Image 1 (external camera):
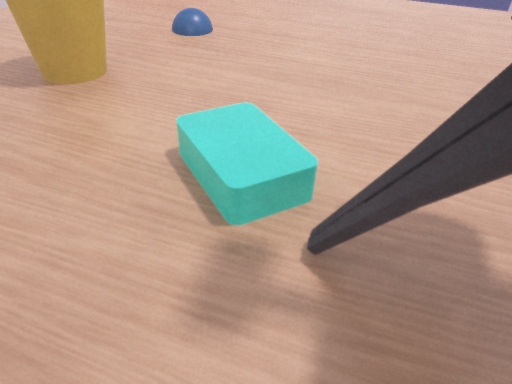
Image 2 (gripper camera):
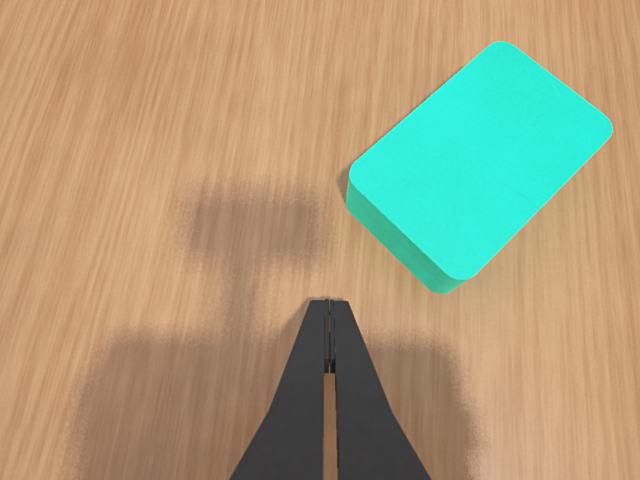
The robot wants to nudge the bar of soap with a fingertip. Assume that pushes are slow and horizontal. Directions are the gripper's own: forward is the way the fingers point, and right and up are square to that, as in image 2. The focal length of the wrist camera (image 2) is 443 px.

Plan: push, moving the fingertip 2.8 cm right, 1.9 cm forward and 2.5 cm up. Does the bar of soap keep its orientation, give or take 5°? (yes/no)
yes
